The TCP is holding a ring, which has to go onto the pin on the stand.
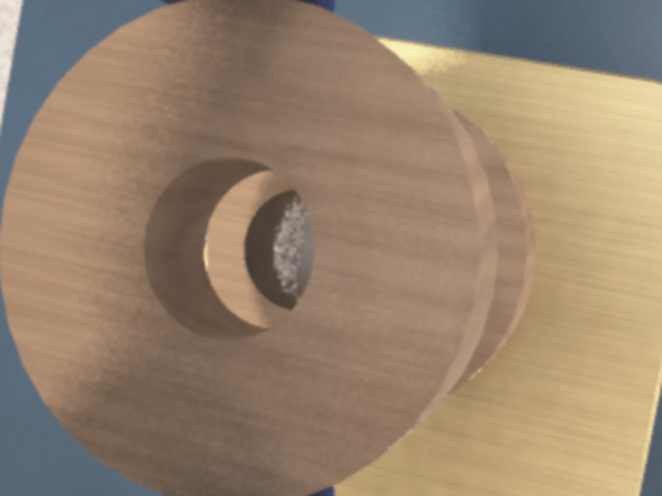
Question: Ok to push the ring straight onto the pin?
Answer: Yes. It's lined up and straight, so slide it straight on.
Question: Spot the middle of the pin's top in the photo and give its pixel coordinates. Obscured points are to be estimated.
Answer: (300, 249)
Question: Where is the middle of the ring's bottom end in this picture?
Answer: (278, 249)
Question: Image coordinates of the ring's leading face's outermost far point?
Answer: (76, 249)
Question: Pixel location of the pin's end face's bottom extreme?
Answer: (300, 311)
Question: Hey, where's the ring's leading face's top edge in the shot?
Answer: (280, 27)
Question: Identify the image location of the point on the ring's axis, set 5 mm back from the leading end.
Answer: (248, 248)
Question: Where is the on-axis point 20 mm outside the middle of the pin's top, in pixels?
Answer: (160, 249)
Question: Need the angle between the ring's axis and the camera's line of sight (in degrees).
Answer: 32
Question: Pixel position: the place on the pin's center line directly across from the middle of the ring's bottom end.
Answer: (272, 249)
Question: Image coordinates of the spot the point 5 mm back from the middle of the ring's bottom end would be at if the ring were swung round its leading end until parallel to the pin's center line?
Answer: (247, 249)
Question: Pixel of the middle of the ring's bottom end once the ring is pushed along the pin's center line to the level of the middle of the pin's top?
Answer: (306, 249)
